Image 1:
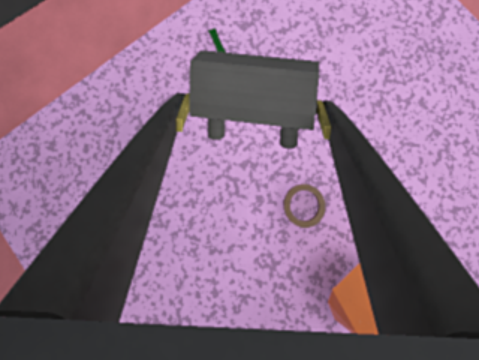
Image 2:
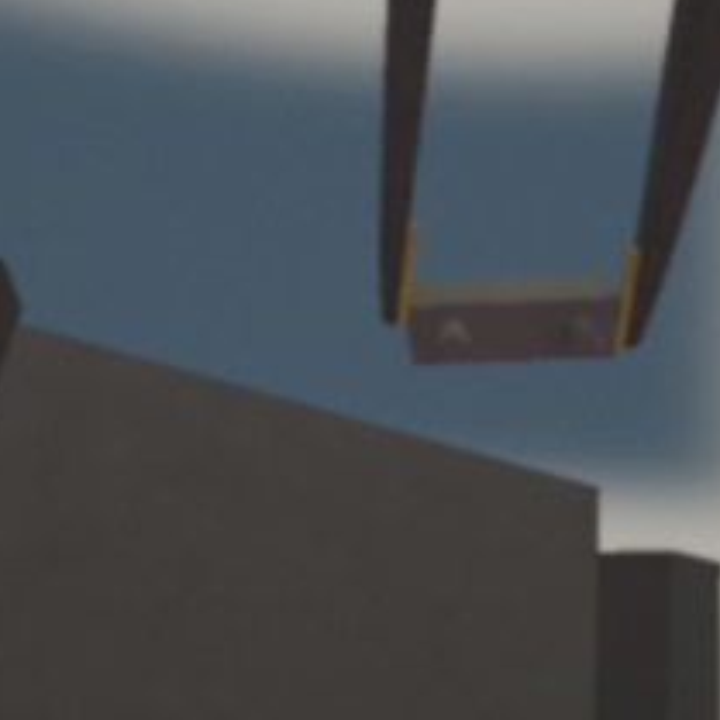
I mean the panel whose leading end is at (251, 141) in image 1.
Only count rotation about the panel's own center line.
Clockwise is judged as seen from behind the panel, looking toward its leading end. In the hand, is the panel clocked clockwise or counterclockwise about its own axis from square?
Clockwise

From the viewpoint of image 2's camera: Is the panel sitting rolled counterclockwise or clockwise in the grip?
Counterclockwise
